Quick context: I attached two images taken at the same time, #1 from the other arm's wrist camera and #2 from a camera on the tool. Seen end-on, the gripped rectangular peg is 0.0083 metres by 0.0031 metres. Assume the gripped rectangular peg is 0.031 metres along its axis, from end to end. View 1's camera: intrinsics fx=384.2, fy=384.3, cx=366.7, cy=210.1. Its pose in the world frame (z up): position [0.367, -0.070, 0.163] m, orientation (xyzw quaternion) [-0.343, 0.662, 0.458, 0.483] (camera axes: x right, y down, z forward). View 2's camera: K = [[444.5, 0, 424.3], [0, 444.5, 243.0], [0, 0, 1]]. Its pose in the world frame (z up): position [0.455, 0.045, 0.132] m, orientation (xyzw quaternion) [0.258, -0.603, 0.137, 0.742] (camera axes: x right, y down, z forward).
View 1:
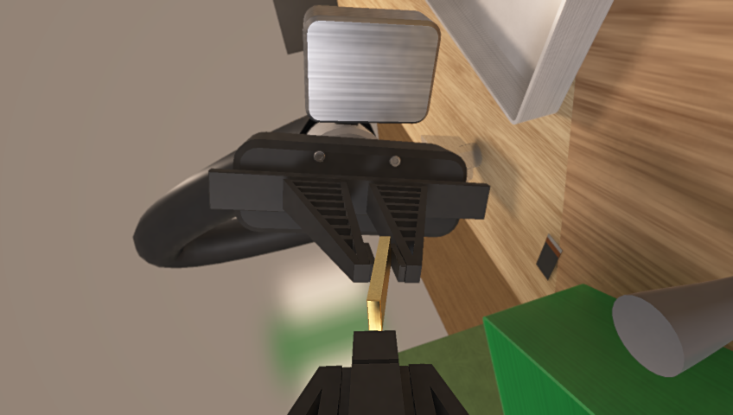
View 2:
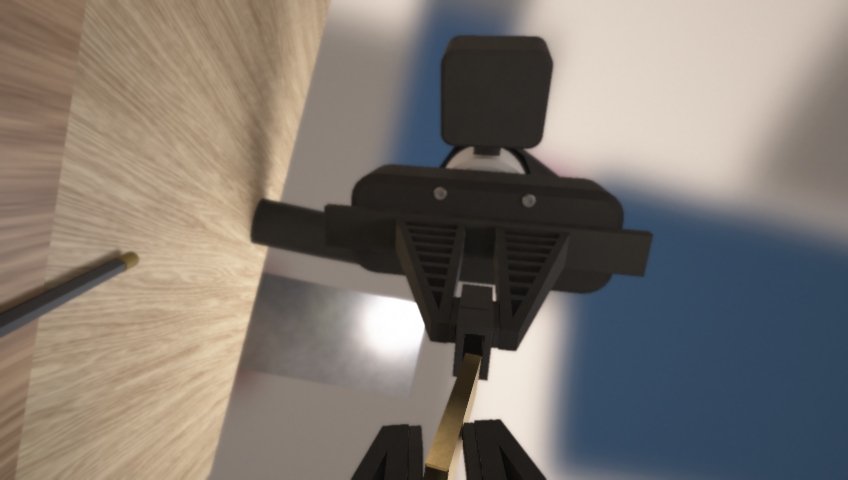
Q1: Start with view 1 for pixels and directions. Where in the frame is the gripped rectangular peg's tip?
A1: (374, 316)
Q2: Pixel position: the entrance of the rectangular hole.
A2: (375, 358)
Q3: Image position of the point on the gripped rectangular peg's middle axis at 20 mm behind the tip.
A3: (382, 268)
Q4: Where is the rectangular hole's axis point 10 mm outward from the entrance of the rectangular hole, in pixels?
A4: (374, 327)
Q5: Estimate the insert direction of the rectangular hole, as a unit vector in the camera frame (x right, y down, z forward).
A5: [0.00, 0.31, -0.95]
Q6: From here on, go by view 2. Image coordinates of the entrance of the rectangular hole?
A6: (472, 354)
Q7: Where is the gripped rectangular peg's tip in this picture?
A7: (471, 373)
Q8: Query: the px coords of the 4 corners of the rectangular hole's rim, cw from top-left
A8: (464, 333), (484, 336), (480, 373), (460, 371)
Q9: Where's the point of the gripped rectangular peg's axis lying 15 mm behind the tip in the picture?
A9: (456, 419)
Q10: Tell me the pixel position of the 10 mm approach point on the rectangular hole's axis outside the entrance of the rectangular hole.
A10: (470, 381)
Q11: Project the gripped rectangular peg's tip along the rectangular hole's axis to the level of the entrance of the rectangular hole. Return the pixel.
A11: (472, 344)
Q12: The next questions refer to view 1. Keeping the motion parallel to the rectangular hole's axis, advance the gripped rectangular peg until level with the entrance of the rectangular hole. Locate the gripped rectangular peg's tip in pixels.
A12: (375, 347)
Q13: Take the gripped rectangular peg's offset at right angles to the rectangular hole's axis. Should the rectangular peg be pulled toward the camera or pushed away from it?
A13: pushed
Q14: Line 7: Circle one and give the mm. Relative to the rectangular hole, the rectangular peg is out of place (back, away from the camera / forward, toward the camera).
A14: Forward, toward the camera, 2 mm
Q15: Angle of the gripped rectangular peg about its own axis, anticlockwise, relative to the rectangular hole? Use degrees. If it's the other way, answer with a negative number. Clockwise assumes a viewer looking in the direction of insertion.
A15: -1.7
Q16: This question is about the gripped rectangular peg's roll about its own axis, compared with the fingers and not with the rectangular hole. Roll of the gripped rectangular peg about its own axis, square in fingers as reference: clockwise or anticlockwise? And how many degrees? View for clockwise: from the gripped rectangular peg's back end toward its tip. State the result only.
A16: clockwise, 9.4°
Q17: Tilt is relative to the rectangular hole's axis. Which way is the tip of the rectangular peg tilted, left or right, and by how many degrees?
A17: Left, 7.0 degrees
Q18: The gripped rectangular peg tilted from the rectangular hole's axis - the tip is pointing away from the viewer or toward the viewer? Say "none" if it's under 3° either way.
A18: away
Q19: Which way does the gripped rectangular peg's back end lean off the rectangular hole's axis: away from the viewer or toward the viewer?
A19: toward
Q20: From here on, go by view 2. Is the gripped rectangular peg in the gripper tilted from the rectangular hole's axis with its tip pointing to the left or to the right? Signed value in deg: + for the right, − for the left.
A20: 6.9
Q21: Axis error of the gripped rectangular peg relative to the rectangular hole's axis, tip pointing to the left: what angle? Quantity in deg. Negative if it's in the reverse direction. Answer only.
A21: -6.9
